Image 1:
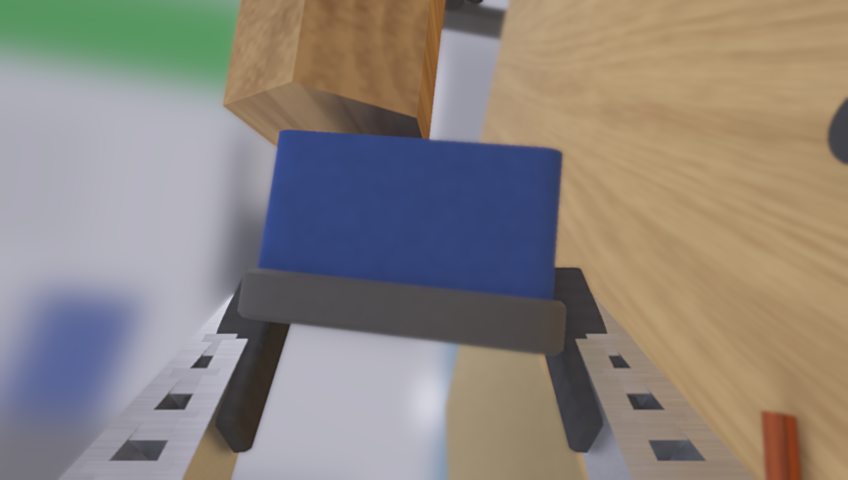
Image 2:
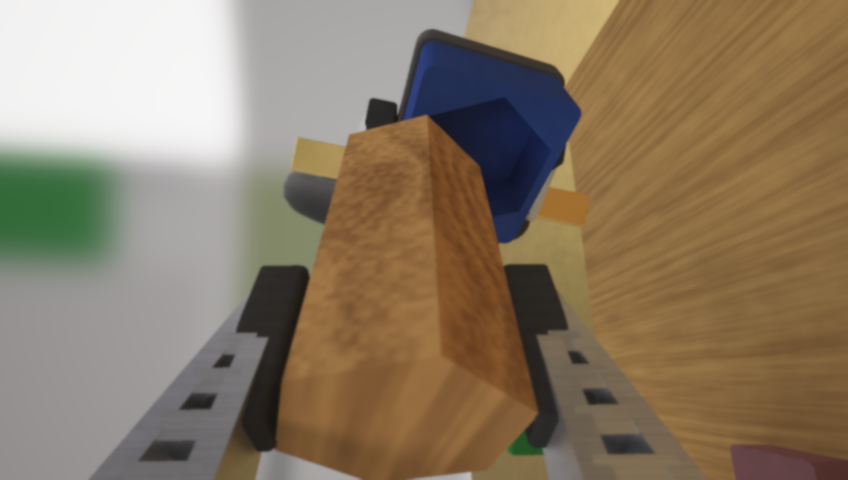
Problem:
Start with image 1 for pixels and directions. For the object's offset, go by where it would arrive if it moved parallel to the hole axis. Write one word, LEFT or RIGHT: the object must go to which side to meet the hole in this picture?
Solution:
RIGHT
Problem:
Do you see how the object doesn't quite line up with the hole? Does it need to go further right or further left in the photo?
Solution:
It needs to go further right.
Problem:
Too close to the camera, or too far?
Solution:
Too close.
